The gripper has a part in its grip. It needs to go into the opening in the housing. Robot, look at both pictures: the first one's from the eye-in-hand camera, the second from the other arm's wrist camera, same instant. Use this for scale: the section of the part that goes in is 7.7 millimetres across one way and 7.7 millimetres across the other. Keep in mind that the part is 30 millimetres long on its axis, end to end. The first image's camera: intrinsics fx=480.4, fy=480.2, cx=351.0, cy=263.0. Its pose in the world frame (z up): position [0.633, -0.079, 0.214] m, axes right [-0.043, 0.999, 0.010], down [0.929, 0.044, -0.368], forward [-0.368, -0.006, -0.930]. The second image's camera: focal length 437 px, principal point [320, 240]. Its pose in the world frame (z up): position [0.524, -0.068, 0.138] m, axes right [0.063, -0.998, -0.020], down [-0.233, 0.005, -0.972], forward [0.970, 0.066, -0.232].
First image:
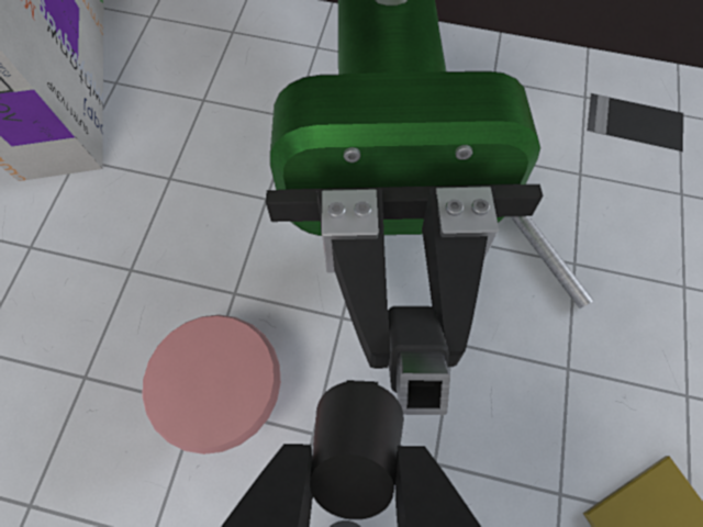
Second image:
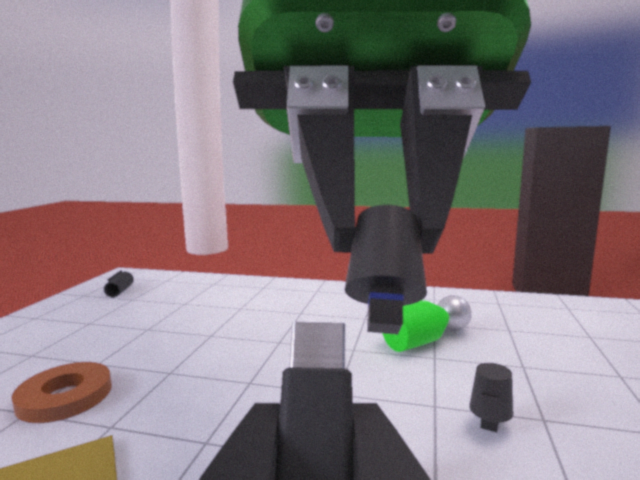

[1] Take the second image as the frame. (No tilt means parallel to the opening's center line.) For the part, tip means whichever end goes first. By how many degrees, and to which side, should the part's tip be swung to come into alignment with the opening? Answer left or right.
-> 4 degrees, right

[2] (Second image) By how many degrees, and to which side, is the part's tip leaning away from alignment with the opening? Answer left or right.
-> 4 degrees, left

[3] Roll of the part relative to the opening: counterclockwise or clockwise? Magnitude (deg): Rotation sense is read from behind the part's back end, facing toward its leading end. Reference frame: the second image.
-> 0°

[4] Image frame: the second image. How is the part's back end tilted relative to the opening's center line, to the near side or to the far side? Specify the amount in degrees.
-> 0°

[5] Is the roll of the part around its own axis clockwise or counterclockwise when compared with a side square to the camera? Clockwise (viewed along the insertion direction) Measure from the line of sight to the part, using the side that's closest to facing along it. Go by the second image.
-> counterclockwise
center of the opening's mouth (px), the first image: [424, 394]
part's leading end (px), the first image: [362, 393]
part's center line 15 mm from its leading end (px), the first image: [357, 435]
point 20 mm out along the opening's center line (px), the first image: [436, 453]
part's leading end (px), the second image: [384, 329]
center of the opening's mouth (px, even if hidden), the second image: [319, 330]
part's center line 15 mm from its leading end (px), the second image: [385, 270]
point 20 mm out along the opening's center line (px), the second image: [321, 253]
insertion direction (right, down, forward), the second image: [-0.03, 0.88, -0.48]
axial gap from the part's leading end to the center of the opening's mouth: 0 mm
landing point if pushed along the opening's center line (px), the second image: [384, 330]
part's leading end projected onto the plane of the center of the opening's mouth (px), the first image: [362, 392]

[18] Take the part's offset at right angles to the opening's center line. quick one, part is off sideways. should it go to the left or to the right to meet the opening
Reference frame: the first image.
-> to the right

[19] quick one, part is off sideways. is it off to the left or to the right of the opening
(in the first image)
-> to the left
